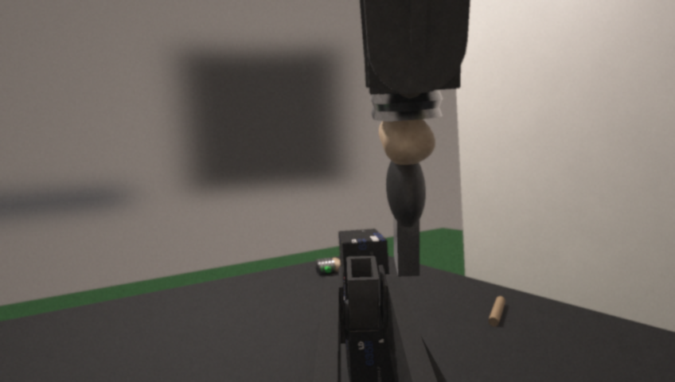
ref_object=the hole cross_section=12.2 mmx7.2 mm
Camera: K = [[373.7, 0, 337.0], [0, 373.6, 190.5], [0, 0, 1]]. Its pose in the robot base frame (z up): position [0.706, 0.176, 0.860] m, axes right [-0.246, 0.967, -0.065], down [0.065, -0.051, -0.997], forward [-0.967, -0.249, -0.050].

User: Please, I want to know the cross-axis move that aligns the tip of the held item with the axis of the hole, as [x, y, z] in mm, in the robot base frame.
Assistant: [-0.4, -15.2, 1.6]

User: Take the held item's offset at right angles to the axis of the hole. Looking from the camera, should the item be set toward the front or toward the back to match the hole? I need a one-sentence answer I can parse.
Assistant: It should be set toward the back.

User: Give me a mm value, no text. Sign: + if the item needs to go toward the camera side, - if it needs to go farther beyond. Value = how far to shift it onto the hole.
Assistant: -2

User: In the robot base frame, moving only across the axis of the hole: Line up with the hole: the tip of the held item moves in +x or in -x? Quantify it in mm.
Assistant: 0 mm

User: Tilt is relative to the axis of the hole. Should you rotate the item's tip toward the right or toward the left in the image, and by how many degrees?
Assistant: Toward the left, 2°

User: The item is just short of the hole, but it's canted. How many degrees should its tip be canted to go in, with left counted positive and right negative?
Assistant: +2°

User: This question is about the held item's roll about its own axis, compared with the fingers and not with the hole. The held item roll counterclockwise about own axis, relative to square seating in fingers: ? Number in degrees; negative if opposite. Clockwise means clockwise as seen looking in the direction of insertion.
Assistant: 0

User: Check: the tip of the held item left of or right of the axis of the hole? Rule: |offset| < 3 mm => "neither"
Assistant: Right

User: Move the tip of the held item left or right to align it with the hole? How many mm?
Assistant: Left, 15 mm

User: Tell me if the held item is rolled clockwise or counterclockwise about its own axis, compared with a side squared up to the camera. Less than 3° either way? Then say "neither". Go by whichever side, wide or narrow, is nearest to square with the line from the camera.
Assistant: Counterclockwise

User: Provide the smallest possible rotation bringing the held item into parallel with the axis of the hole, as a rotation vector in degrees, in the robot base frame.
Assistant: [-2, 1, 0]

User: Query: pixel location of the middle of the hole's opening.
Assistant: (361, 267)

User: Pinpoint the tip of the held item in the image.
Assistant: (406, 267)

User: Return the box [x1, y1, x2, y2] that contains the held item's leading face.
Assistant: [394, 258, 419, 276]

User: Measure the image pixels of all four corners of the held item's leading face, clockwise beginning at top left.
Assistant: (394, 259), (414, 258), (419, 276), (398, 276)

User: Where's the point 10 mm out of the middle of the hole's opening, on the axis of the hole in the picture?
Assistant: (361, 241)

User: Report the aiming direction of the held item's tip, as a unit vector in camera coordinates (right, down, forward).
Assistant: [0.07, 0.95, 0.31]

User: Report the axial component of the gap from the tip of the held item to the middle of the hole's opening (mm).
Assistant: 2 mm

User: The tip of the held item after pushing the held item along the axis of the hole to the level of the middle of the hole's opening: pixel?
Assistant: (406, 272)
